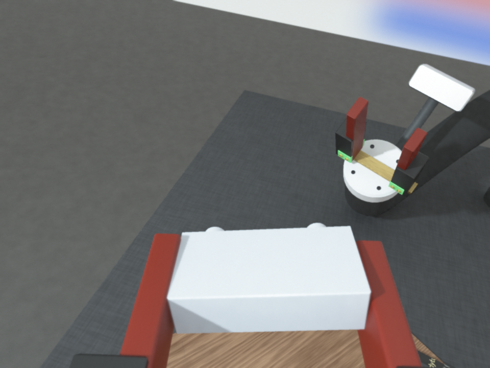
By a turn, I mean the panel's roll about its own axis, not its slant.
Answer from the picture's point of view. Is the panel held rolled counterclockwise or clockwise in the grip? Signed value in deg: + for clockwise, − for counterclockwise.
-4.9

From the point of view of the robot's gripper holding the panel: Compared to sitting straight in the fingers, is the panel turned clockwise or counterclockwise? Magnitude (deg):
4.9° counterclockwise

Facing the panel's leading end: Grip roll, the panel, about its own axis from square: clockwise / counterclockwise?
Clockwise

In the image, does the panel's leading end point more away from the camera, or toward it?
Away
